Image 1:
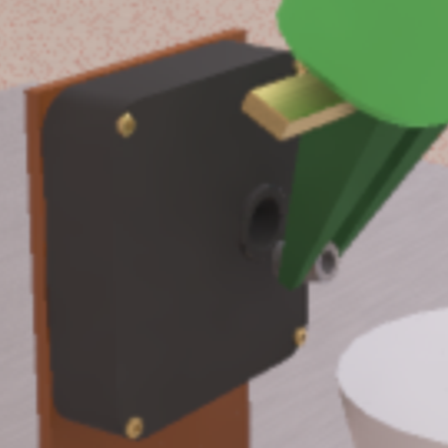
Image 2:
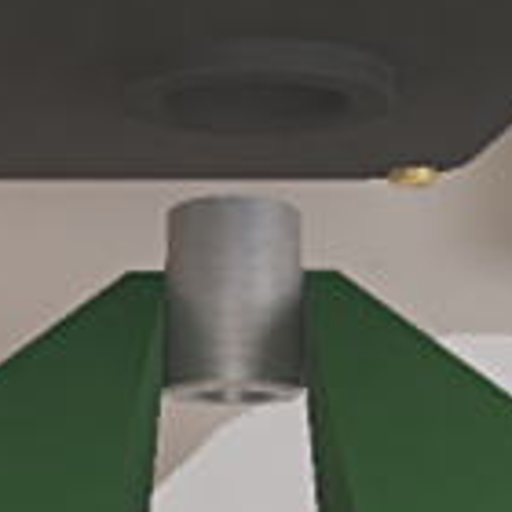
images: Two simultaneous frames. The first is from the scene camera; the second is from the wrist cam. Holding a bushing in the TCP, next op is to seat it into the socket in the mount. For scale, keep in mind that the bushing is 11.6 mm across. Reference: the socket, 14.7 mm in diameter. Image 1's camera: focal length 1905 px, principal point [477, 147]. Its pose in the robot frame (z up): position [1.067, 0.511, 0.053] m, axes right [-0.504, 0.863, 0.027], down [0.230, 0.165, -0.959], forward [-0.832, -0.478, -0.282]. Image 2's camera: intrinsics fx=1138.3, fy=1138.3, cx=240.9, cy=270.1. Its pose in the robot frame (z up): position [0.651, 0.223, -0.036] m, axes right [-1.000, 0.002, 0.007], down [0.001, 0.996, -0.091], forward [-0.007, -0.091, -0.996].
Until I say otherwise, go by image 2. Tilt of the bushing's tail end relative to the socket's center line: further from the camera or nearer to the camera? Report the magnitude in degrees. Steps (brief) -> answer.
If it were straight, the bushing would be seen about 82° from end-on
It's seen about 72° from end-on
Its tail end leans 82 - 72 = 10° nearer to the camera, so its leading end points further from the camera
=> nearer, 10°

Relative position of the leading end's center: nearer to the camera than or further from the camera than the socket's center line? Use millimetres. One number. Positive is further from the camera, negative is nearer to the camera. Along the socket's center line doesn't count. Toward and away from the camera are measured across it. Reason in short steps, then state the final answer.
Image 2: leading end at [234, 216], socket at [254, 107]
Image 1: leading end at [284, 260], socket at [266, 223]
Let g be the gap along the axis, d the offset away from image 2's camera, and s the offset to the right in image 2
s ≈ -1.7 mm
In image 2 it looks 9.2 mm out along the axis: 0.97 g + 0.23 d = 9.2
In image 1 it looks 8.9 mm across the axis (down is positive): 0.92 d - 0.4 s = 8.9
Solving: g = 7.4 mm, d = 8.9 mm
=> 8.9

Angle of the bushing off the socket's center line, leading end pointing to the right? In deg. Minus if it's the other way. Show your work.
Leading end at [234, 216]
10 mm back along its center line: [233, 331]
If it were straight, that would be at [234, 333]
The difference has a component of 0.9 px to the left
At about 11.91 px/mm, that's 0.9 / 11.91 = 0.1 mm
Its tail end leans asin(0.1 / 10) = 1° that way, so its leading end points to the right
=> 1

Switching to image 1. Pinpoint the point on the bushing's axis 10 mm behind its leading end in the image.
[312, 261]

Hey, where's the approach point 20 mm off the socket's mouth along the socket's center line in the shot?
[324, 237]

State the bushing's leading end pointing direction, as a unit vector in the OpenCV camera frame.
[-0.85, 0.00, 0.53]

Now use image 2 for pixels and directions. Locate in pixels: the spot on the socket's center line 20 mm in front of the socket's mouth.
[255, 363]

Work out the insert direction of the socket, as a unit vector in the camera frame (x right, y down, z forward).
[0.00, -1.00, 0.09]

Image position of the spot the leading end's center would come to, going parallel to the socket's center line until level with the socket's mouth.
[234, 131]

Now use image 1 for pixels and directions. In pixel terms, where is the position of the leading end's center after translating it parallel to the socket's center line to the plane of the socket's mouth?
[263, 255]
